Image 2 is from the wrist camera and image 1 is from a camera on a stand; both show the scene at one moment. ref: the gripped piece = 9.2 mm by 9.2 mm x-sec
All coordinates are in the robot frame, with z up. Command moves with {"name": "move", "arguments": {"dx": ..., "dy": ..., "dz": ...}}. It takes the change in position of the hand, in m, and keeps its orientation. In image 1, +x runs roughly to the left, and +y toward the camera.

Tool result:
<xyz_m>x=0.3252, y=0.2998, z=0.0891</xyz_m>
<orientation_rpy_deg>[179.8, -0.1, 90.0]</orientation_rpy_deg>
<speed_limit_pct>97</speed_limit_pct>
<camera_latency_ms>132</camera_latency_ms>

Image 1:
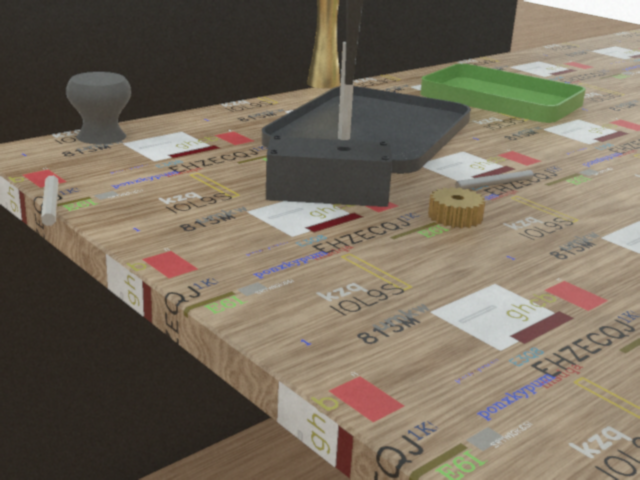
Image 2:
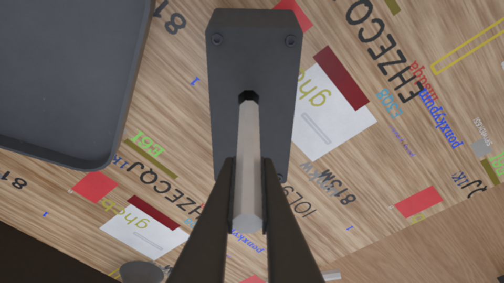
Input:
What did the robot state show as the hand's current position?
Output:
x=0.3252, y=0.2998, z=0.0891
